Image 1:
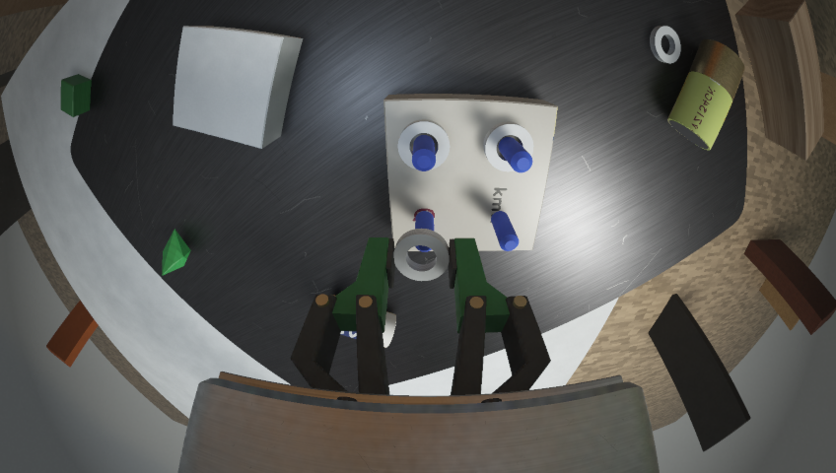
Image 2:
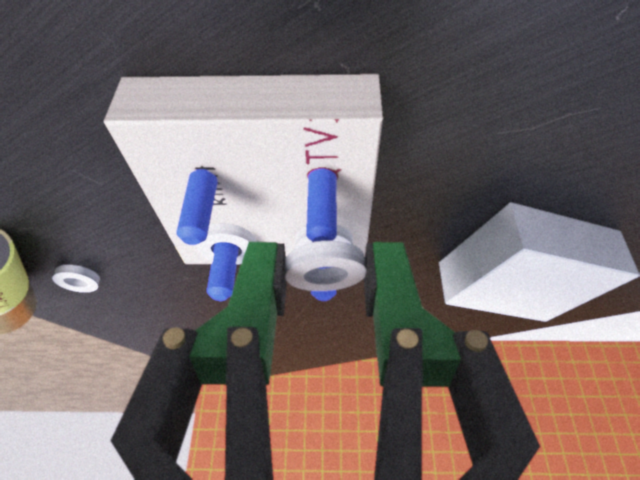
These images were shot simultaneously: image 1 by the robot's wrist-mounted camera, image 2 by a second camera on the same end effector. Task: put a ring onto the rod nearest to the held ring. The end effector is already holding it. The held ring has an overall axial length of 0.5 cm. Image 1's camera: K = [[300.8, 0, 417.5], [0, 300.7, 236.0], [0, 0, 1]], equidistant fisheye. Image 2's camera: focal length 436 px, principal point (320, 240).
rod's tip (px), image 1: (424, 246)
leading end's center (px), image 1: (422, 252)
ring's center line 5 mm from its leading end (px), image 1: (421, 258)
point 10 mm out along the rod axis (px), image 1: (424, 260)
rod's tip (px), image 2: (321, 240)
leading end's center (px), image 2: (324, 259)
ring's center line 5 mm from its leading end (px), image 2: (325, 275)
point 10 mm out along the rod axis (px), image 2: (320, 271)
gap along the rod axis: 6 mm
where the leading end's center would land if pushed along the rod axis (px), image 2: (324, 242)
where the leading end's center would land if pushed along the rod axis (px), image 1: (422, 244)
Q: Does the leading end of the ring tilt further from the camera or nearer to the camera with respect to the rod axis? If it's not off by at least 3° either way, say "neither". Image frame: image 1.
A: further
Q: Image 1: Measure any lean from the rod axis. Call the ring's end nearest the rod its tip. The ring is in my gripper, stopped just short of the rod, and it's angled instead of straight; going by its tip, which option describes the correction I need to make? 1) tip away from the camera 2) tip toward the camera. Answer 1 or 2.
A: 2
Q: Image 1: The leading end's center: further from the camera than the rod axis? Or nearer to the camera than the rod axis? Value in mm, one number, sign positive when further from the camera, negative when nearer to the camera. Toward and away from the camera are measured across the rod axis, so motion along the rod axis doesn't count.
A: -1
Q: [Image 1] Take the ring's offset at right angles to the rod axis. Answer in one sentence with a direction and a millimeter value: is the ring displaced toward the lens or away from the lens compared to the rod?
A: It is displaced 1 mm toward the lens.
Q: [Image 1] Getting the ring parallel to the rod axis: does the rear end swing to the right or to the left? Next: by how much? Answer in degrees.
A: 4.3° right
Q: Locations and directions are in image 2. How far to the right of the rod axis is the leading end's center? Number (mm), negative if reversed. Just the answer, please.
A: 1
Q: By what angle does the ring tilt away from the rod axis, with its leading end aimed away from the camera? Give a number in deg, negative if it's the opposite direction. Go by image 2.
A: -4.4
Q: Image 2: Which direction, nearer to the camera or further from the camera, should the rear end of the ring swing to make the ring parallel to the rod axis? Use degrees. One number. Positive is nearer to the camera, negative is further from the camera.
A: 4.4
